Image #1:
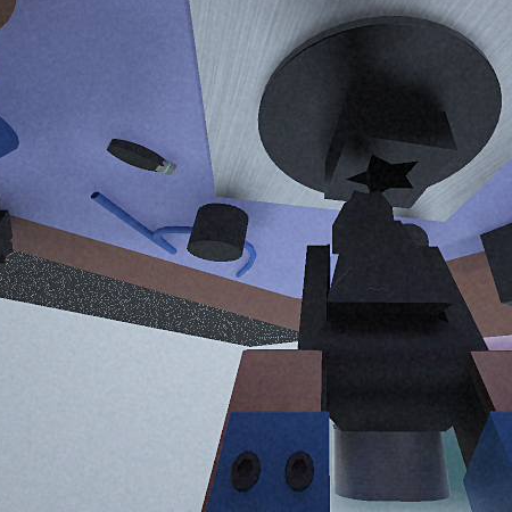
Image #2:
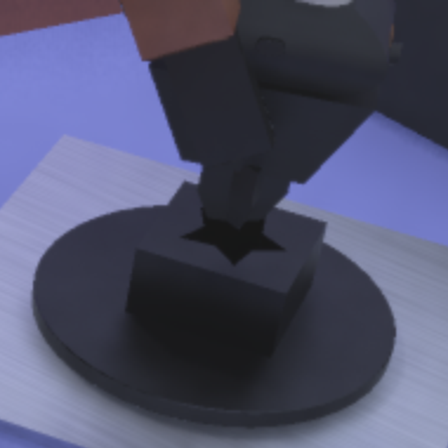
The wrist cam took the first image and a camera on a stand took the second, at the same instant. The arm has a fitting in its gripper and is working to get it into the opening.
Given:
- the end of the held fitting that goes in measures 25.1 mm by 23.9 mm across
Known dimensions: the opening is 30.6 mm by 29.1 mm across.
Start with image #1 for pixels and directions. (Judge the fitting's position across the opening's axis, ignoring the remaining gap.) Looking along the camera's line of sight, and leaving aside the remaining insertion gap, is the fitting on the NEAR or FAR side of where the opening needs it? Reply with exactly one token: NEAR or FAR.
NEAR
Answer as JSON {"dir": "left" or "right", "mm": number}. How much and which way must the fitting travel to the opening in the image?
{"dir": "right", "mm": 9}
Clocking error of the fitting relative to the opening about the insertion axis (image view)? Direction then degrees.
CCW 11 deg
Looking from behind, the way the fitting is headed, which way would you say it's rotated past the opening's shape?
Counterclockwise.
